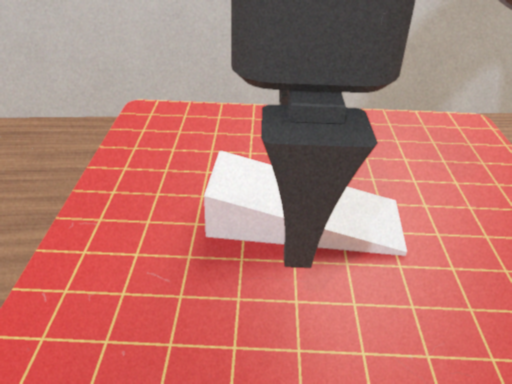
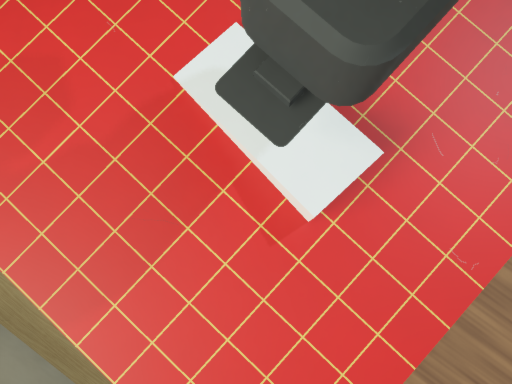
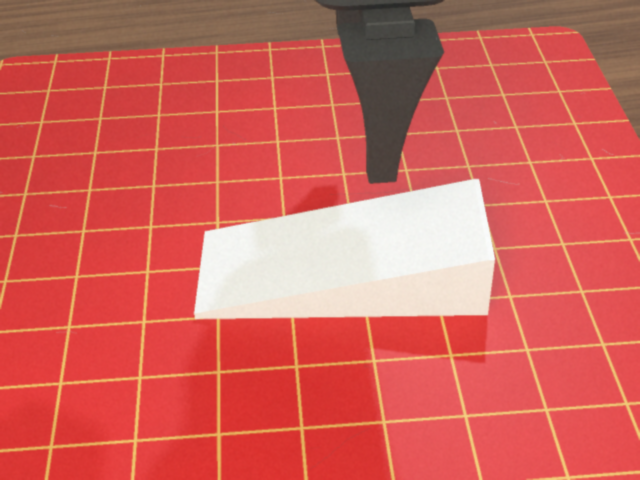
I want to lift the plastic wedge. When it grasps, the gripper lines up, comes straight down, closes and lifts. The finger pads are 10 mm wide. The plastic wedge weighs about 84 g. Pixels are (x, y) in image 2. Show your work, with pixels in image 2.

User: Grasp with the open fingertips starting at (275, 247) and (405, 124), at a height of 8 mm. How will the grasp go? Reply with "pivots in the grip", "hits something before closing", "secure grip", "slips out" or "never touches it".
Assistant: Way in: clear.
The fingers overlap it by 21 mm from their tips.
Width at the pads: 49 mm
Once gripped, the pads press on it head-on.
Weight: about 84 g
Center of mass: (290, 135), 40 mm horizontally from the middle of where it's gripped
The pads can hold that.
Answer: secure grip
